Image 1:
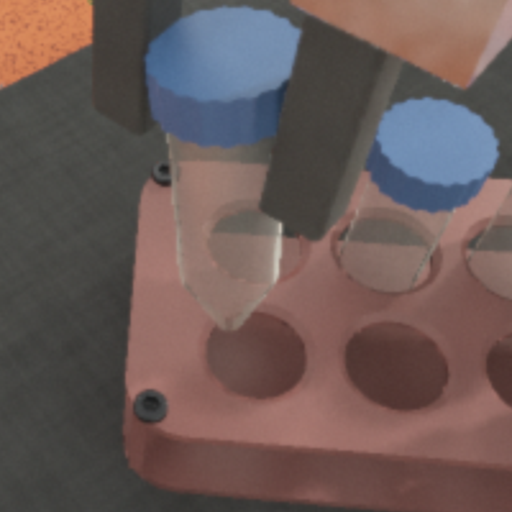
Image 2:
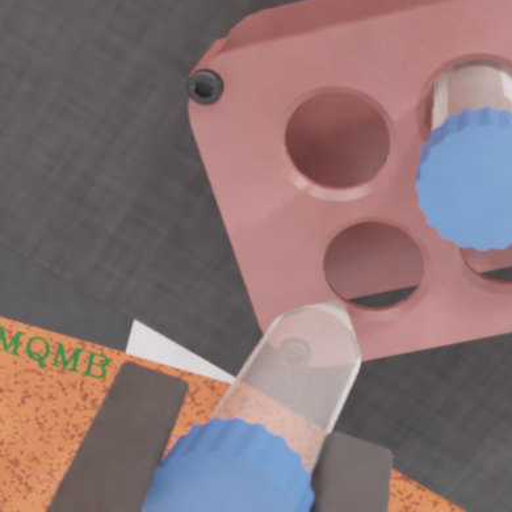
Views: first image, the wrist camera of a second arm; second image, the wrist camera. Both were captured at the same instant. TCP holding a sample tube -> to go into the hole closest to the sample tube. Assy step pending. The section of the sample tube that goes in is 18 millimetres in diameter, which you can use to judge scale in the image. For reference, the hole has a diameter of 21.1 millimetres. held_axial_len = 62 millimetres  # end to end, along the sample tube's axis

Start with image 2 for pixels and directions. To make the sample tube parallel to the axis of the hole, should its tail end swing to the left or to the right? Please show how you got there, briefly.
Tip at (335, 310)
50 mm back along its center line: (249, 466)
If it were straight, that would be at (301, 488)
The difference has a component of 54.5 px to the left
At about 6.69 px/mm, that's 54.5 / 6.69 = 8.1 mm
Its tail end leans asin(8.1 / 50) = 9° that way, so its tip points to the right
Final answer: Right
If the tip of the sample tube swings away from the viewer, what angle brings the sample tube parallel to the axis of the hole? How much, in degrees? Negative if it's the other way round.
-2
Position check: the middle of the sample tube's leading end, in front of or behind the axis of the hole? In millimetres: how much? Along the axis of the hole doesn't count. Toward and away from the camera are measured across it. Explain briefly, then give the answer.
Image 2: tip at (335, 310), hole at (373, 270)
Image 1: tip at (229, 322), hole at (257, 350)
Let g be the gap along the axis, d the offset away from image 2's camera, and s the offset to the right in image 2
s ≈ -6.2 mm
In image 2 it looks 8.8 mm out along the axis: 0.49 g + 0.87 d + 0.03 s = 8.8
In image 1 it looks 3.7 mm out along the axis: 0.52 g - 0.85 d - 0.12 s = 3.7
Solving: g = 11.8 mm, d = 3.7 mm
Final answer: Behind, 3.7 mm
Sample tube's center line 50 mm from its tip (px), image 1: (226, 121)
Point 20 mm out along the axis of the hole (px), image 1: (273, 297)
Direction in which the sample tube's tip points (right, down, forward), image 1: [0.15, 0.63, 0.77]
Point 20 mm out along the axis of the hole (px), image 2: (366, 322)
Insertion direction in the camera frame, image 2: [0.02, -0.35, 0.94]
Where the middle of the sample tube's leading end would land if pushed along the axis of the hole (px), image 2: (340, 280)
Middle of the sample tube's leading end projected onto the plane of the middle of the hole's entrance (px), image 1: (222, 351)
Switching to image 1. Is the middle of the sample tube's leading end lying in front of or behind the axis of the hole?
In front
